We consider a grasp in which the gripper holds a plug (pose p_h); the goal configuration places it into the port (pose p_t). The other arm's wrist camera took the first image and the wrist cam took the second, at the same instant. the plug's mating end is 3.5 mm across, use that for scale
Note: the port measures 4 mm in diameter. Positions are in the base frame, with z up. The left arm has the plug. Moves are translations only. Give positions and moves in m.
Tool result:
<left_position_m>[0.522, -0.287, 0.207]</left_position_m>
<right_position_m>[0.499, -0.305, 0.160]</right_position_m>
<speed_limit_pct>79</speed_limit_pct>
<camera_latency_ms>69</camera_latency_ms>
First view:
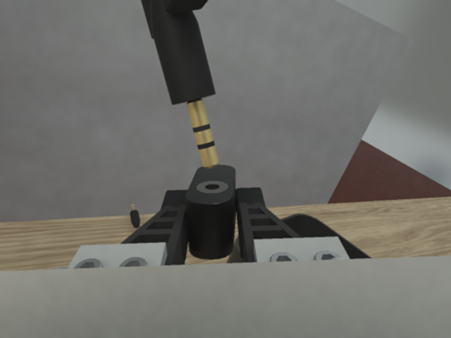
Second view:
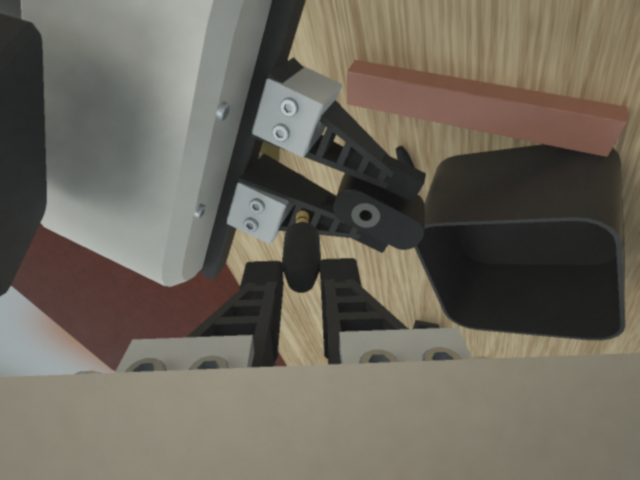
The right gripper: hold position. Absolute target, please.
[0.499, -0.305, 0.160]

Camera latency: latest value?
69 ms
